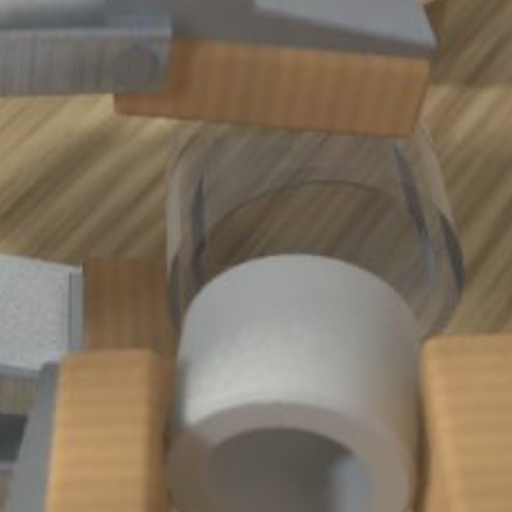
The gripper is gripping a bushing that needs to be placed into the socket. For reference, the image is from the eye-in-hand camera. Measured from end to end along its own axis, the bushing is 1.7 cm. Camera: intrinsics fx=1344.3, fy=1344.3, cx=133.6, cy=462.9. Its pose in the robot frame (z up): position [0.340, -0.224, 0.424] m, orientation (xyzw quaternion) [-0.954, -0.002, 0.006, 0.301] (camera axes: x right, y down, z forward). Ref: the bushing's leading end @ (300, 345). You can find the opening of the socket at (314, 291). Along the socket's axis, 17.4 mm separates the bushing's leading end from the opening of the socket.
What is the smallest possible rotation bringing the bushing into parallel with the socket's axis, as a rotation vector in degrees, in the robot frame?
[-4, 1, 8]

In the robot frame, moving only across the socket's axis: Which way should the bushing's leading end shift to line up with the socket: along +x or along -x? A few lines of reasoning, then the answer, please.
Move right ≈ 2.0 mm, along [0.98, 0.03, 0.18]
Move farther from the camera ≈ 7.9 mm, along [0.18, -0.16, -0.97]
x: 2.0 × 0.98 + 7.9 × 0.18 = 3.4 mm
So: +x

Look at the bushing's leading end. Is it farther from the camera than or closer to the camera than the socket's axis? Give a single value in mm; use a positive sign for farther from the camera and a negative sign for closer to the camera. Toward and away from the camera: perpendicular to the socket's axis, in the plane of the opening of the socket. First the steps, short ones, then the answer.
Leading end at (300, 345), socket at (314, 291)
Gap along the axis ≈ 17.4 mm
Pushed straight in, it lands at (287, 234)
Its miss has a component of 60.3 px closer to the camera
Scale that way ≈ 7.67 px/mm
Offset = 60.3 / 7.67 = 7.9 mm
So: -7.9

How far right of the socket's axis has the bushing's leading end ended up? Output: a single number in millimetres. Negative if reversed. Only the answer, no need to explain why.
-2.0

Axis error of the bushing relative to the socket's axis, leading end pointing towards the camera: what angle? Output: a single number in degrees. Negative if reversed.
3

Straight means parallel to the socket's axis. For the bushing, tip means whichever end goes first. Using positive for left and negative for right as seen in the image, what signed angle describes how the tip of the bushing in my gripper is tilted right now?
-9°

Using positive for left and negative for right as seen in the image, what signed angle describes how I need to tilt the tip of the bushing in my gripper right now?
9°

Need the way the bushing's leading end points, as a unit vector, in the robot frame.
[0.14, 0.99, -0.09]

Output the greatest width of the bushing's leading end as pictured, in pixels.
238

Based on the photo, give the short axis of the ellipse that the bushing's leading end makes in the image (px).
169

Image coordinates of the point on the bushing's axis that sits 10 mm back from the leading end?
(291, 424)

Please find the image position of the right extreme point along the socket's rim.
(436, 274)

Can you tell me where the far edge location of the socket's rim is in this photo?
(324, 379)

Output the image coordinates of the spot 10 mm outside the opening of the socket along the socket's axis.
(322, 353)

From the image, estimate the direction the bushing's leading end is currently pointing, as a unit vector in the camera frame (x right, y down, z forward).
[0.15, -0.76, 0.63]

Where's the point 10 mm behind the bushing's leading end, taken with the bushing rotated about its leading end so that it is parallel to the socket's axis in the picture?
(308, 419)
